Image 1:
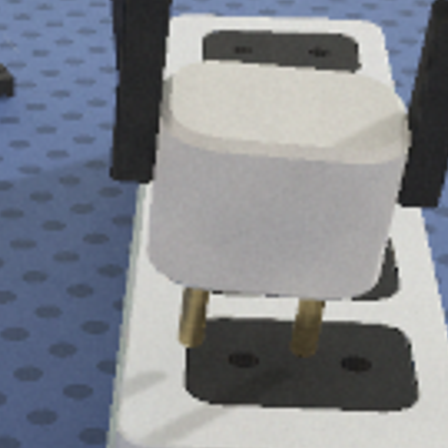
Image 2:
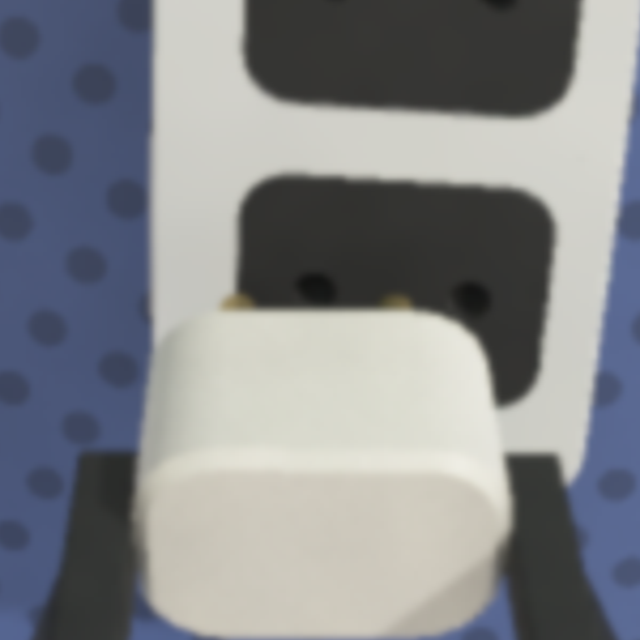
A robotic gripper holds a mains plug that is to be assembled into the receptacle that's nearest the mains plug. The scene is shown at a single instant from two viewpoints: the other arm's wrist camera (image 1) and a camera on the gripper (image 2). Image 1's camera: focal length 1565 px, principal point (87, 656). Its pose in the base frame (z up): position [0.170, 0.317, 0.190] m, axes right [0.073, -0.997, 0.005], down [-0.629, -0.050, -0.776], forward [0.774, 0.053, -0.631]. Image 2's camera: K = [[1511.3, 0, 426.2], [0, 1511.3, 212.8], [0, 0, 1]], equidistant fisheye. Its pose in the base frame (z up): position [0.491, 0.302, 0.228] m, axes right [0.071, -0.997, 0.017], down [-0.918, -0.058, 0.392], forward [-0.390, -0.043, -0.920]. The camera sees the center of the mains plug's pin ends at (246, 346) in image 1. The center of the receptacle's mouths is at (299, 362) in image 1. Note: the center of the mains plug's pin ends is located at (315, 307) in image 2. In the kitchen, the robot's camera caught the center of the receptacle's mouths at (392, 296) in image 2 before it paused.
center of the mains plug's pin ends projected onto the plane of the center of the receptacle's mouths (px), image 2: (316, 297)
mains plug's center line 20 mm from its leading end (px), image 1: (263, 242)
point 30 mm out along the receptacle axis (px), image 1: (317, 190)
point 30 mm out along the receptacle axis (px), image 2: (391, 423)
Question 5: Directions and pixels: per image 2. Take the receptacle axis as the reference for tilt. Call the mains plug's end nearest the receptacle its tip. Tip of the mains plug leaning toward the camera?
Yes
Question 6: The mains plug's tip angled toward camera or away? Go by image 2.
toward
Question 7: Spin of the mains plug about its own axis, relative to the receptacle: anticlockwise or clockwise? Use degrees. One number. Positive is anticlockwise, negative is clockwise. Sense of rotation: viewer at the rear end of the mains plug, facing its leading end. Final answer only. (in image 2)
1.1
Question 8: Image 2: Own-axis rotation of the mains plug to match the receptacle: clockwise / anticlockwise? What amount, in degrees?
1.1 deg clockwise
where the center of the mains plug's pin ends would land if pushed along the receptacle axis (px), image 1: (244, 361)
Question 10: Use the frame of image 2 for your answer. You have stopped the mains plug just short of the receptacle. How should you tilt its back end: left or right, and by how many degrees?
Left, 3.9°
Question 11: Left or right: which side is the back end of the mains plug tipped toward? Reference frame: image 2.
Right
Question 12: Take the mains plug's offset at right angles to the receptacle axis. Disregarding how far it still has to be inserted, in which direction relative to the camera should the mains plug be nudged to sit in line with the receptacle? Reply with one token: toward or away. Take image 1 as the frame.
away
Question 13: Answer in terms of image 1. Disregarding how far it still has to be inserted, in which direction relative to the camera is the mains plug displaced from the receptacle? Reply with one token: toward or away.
toward
